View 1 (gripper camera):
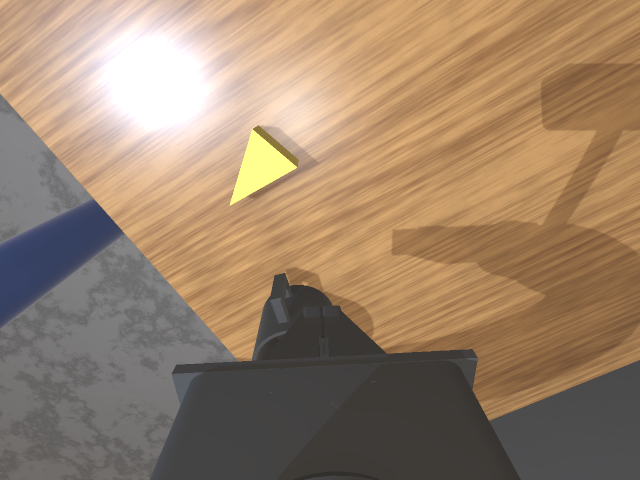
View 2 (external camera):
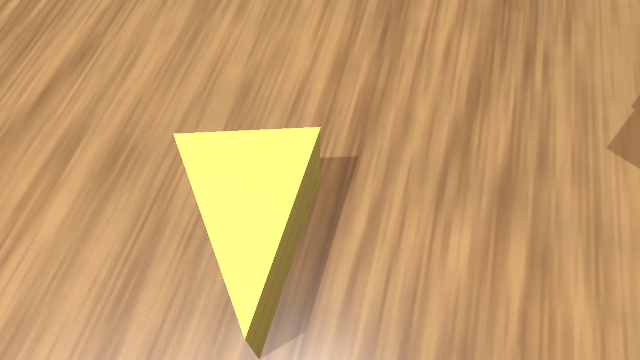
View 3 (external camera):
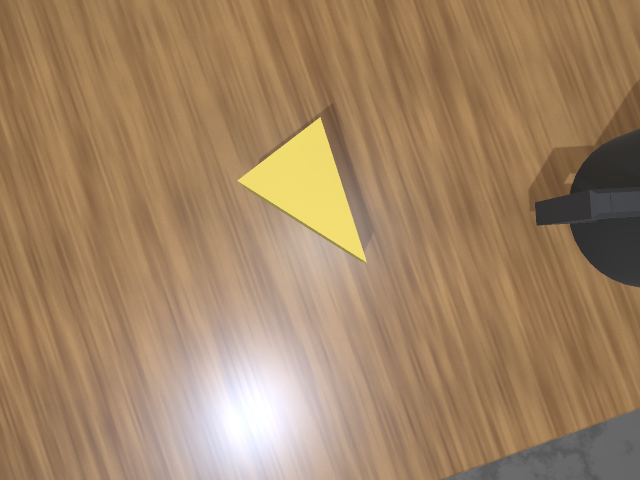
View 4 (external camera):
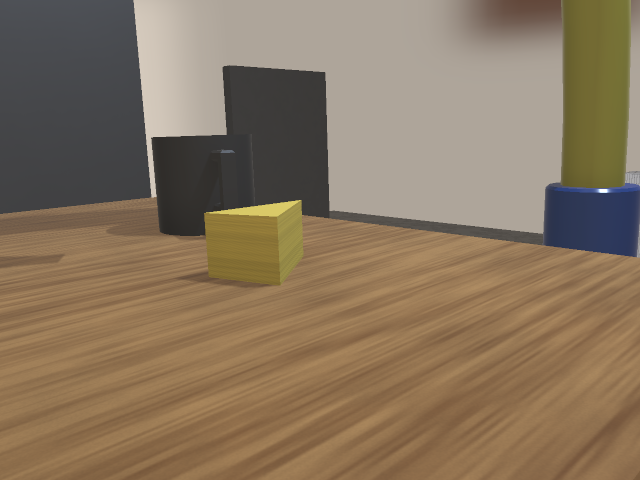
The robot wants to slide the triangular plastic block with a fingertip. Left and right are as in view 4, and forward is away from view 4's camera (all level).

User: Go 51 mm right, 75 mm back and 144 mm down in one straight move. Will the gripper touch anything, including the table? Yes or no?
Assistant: No
